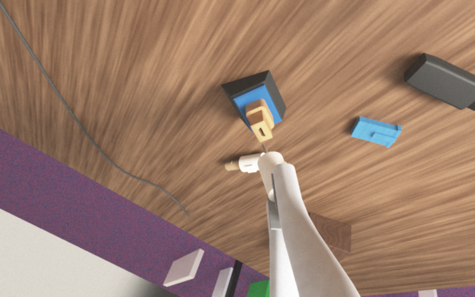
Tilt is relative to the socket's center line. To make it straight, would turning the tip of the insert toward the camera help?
No

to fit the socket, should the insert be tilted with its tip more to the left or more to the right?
right

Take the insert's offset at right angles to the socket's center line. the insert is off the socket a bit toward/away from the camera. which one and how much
away, 2 mm

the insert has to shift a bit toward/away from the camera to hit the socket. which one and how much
toward, 2 mm

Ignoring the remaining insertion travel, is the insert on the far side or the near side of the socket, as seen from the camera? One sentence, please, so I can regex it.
It is on the far side.
